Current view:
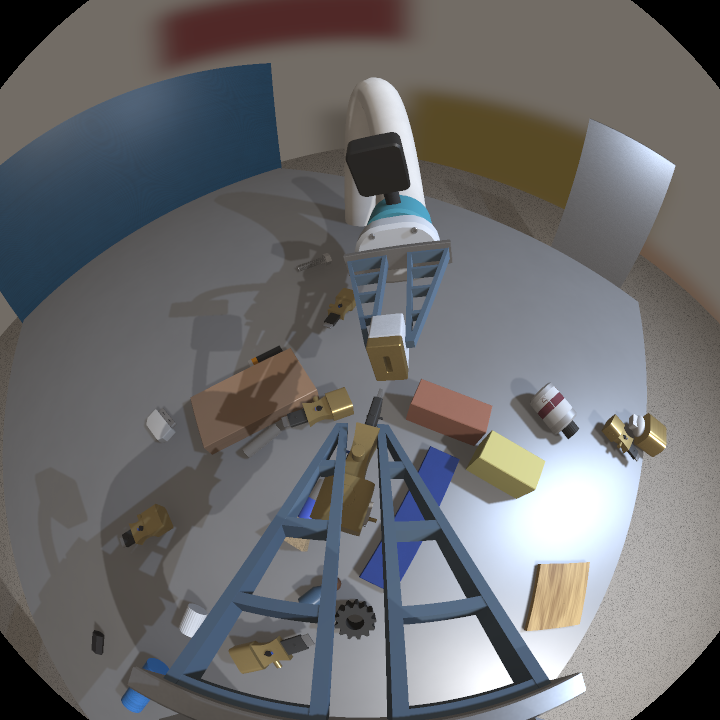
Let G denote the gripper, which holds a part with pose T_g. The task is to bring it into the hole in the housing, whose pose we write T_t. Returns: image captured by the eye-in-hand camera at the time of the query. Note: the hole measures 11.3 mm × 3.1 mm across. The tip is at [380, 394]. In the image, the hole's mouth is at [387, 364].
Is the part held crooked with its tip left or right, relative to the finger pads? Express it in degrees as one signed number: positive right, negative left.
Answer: 16

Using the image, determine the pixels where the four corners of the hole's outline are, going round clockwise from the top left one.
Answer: [382, 356], [388, 356], [392, 372], [386, 372]

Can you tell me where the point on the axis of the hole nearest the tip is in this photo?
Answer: [384, 394]

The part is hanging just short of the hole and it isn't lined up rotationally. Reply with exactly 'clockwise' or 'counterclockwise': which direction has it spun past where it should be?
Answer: clockwise

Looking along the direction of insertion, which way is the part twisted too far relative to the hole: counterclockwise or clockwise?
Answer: clockwise

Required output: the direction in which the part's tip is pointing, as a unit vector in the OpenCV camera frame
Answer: [0.29, -0.73, 0.62]

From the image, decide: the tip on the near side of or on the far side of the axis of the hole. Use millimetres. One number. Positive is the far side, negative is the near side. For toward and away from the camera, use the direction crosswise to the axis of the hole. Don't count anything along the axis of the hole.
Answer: 0.8

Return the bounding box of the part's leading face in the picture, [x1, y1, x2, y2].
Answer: [378, 388, 383, 400]

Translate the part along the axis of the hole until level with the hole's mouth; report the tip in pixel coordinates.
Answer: [384, 365]

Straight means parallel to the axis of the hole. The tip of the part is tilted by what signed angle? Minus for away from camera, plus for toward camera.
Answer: +2°

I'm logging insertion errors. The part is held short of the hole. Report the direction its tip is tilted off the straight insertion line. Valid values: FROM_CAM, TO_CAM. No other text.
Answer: TO_CAM

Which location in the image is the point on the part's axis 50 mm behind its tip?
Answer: [345, 500]
